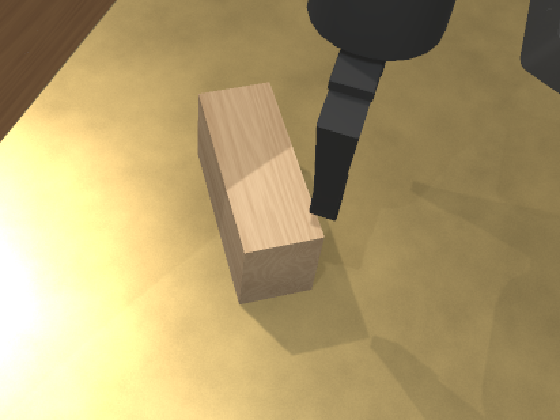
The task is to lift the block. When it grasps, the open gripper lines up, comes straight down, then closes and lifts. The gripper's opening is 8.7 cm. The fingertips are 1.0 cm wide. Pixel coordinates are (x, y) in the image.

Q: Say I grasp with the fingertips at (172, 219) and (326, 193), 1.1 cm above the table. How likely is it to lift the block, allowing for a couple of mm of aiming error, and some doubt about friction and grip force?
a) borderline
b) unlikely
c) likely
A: c
